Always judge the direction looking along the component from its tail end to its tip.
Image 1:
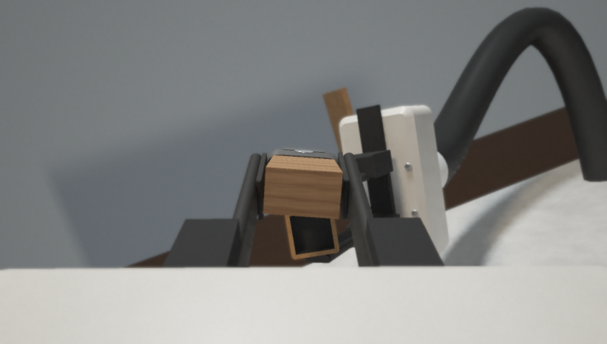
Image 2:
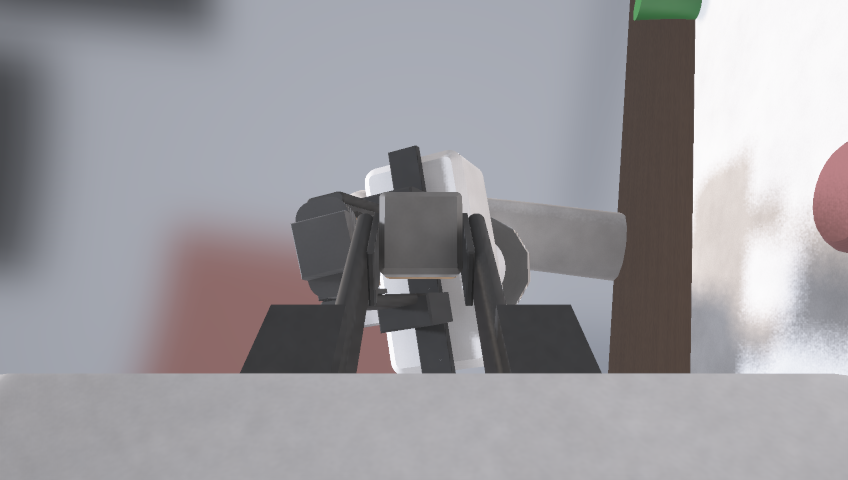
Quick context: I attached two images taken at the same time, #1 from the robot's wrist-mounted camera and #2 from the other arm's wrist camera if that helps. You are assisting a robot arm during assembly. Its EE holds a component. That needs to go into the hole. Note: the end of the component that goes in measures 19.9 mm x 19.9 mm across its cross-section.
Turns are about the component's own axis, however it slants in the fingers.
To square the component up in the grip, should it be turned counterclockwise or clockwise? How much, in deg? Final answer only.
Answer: 4 degrees counterclockwise
